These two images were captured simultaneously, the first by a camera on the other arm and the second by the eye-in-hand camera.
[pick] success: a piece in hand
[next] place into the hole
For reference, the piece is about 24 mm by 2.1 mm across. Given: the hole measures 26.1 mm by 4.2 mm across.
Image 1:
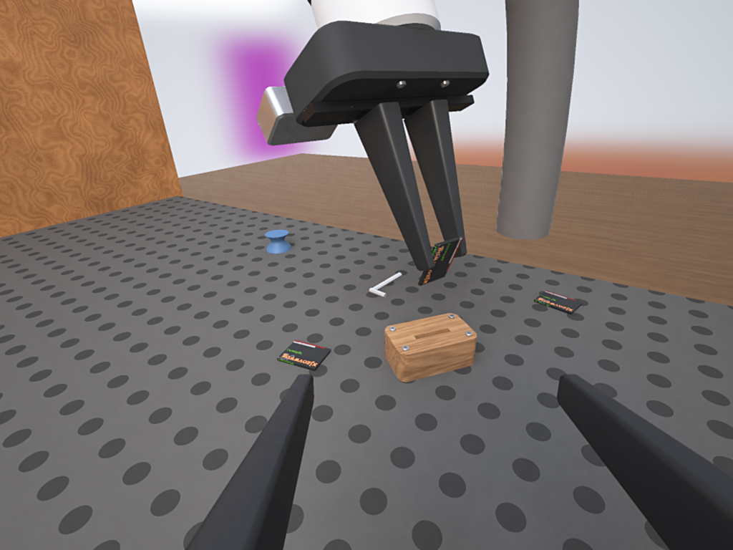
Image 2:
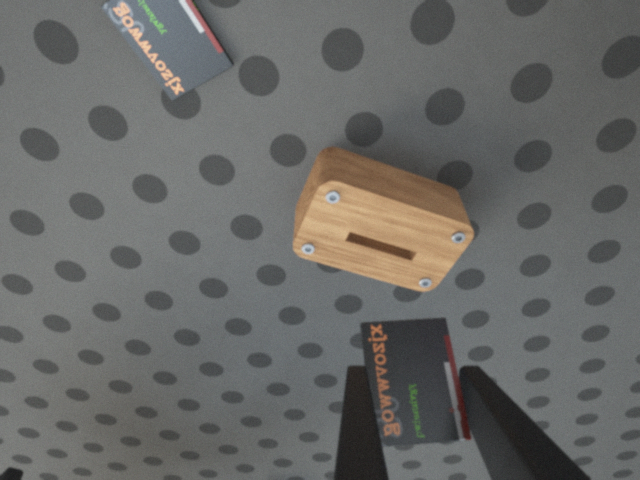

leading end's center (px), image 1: (431, 280)
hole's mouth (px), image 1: (432, 333)
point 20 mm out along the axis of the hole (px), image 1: (433, 308)
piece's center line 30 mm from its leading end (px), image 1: (448, 243)
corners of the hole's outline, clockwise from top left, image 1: (413, 335), (447, 328), (450, 331), (416, 339)
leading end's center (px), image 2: (402, 321)
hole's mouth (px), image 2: (381, 246)
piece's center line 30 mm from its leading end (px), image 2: (421, 434)
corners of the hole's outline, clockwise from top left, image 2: (349, 231), (417, 252), (411, 260), (344, 240)
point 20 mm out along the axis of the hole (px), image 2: (387, 287)
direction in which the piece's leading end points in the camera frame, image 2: [-0.07, -0.86, 0.51]
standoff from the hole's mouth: 38.4 mm
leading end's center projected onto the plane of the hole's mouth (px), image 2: (388, 235)
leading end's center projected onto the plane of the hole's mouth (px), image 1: (429, 329)
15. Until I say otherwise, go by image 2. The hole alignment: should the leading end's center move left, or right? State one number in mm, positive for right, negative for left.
-2.9
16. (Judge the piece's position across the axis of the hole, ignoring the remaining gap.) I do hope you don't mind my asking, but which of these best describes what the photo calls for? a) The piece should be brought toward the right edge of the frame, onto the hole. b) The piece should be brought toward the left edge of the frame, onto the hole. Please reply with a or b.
b
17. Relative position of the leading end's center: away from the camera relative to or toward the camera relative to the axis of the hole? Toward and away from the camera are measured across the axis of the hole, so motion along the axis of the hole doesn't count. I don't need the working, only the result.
toward
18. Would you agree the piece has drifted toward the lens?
Yes
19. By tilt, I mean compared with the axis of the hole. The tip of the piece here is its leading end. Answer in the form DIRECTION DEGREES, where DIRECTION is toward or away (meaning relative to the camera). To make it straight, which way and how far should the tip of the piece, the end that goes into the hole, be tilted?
away 20
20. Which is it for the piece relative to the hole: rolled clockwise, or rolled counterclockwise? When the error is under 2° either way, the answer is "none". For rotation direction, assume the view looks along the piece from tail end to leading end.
counterclockwise
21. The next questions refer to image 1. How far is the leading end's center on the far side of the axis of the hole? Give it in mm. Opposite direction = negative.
4.7
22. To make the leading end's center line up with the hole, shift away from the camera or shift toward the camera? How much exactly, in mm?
toward, 4.7 mm
